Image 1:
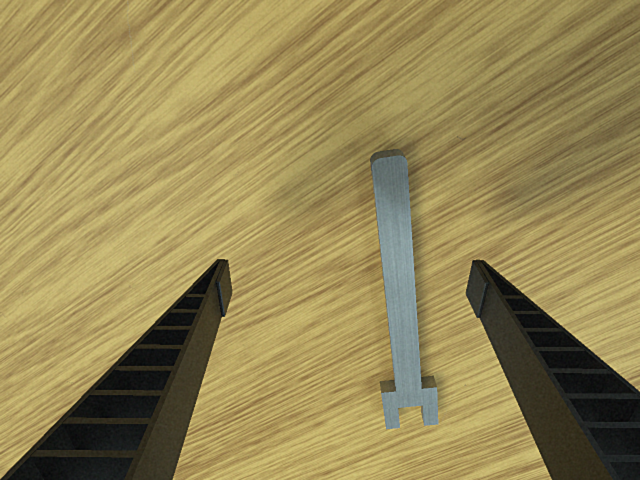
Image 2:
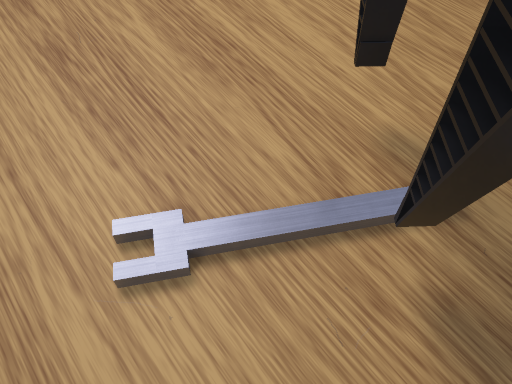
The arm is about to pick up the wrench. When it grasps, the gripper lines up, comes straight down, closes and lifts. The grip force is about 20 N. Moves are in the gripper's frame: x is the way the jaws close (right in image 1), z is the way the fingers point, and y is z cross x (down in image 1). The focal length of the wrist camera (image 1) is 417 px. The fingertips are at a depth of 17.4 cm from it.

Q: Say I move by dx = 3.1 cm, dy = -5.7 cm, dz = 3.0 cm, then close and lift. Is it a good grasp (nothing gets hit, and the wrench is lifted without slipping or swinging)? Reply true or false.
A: false
